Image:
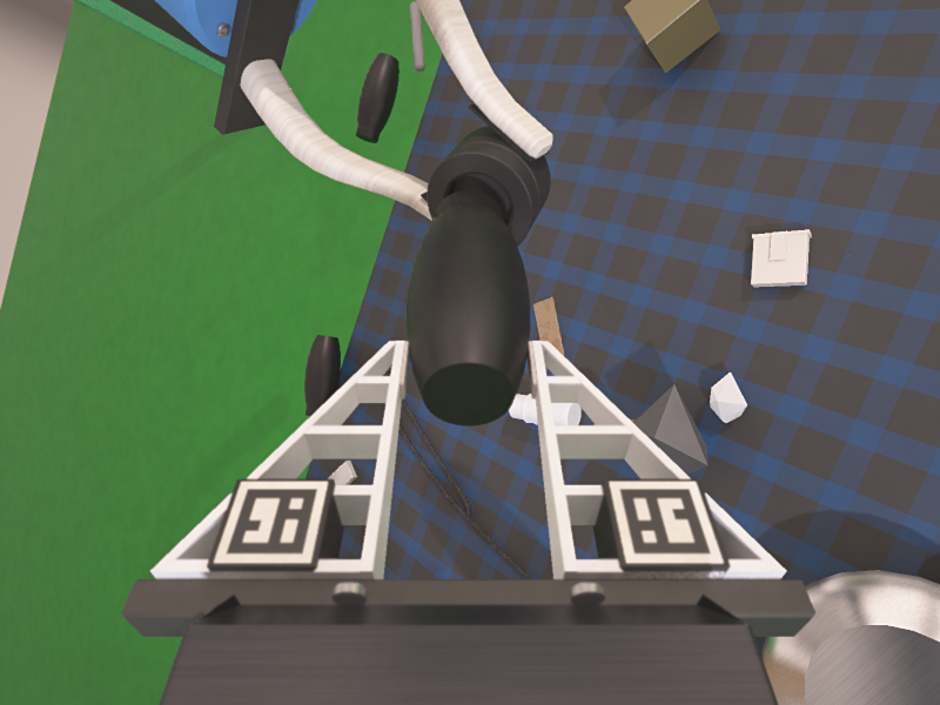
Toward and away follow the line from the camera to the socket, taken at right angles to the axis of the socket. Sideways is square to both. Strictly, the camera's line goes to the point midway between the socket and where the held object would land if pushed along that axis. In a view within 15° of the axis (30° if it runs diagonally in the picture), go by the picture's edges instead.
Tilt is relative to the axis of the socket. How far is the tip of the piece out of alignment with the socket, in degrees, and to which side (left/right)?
17 degrees, left
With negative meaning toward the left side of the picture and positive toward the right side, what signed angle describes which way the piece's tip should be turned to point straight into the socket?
+17°
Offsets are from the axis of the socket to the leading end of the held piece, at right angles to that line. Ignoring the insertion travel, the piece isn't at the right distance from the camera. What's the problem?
It's too far from the camera.
